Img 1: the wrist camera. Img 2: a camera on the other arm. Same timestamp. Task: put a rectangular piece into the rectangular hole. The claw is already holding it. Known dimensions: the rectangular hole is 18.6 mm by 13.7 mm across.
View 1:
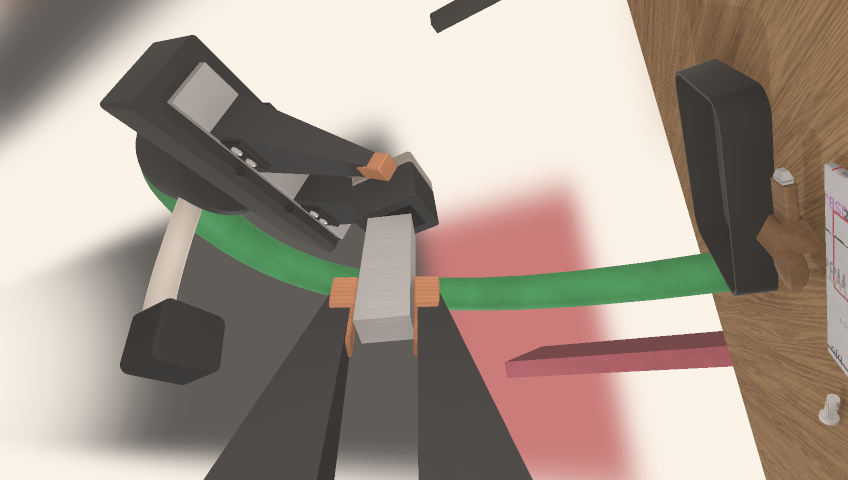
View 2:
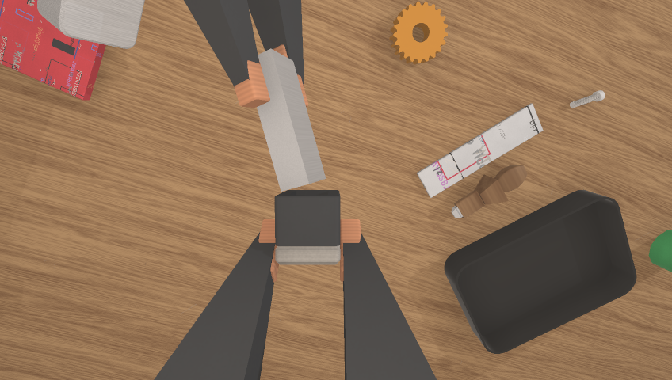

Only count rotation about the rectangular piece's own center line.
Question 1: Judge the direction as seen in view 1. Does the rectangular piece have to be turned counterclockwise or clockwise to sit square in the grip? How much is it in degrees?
Clockwise, 7 degrees

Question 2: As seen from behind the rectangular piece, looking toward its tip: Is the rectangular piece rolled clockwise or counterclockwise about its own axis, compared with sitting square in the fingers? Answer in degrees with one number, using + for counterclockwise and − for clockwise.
7

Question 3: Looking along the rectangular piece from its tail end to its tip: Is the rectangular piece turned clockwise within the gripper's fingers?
No
